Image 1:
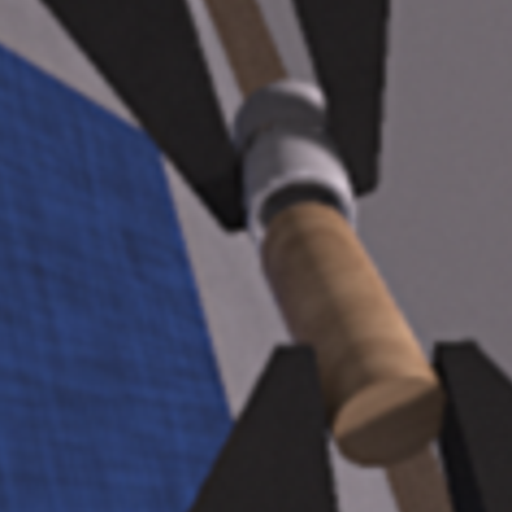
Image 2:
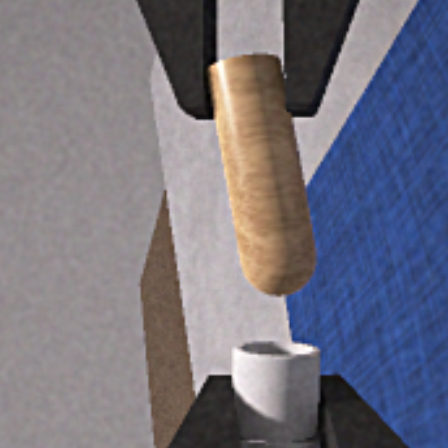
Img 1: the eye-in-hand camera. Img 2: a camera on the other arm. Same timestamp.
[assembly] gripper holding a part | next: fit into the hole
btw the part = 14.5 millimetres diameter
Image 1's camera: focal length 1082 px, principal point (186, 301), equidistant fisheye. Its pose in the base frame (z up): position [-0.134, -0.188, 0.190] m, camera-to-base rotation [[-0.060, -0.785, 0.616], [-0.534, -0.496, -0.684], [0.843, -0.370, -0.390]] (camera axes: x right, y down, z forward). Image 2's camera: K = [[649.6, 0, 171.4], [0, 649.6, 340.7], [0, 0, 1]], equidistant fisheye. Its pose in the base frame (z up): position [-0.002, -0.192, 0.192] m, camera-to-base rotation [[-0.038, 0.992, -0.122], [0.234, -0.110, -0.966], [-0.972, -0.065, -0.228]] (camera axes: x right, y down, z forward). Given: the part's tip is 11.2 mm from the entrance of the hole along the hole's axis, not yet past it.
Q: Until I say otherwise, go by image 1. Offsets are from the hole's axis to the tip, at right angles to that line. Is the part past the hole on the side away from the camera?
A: No

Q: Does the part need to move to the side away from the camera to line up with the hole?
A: Yes

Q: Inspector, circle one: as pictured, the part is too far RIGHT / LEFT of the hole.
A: Left

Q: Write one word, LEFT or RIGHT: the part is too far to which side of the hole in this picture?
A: LEFT

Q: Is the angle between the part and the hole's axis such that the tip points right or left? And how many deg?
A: Left, 10°

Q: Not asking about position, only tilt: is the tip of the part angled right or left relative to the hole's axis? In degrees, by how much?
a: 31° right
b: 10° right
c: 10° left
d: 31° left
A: c

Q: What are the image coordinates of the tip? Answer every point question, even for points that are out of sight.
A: (295, 228)

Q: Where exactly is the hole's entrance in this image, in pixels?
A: (301, 220)

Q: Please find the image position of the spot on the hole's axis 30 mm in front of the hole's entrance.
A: (319, 332)

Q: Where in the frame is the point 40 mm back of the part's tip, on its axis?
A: (379, 398)

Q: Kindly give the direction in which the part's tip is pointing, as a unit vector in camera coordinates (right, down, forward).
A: [-0.18, -0.57, 0.80]

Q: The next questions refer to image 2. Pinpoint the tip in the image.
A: (284, 295)

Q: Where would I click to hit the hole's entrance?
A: (277, 348)

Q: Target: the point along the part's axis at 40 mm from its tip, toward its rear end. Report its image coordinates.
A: (248, 89)

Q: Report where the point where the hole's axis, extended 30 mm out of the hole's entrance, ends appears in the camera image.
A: (279, 196)

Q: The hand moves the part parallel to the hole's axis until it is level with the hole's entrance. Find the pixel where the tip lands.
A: (282, 353)

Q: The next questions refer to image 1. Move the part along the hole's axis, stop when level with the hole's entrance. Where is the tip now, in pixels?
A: (290, 191)
